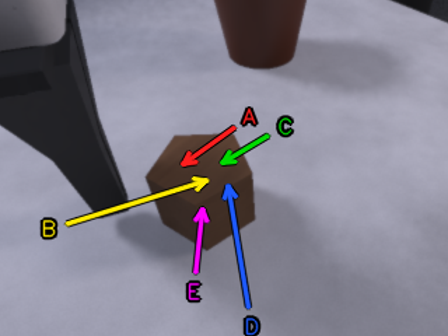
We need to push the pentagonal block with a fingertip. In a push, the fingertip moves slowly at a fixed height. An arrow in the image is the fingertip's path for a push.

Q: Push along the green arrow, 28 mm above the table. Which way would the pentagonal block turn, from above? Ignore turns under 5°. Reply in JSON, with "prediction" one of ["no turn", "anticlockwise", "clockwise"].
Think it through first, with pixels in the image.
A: The push goes from (267, 136) to (222, 162).
In the image, it goes mostly left.
The center of mass is at (205, 188). Projected to the push's height, it's at (203, 173).
The push's line passes through the center of mass.
Pushing left, through the center of mass, slides it with almost no turn.
Answer: {"prediction": "no turn"}
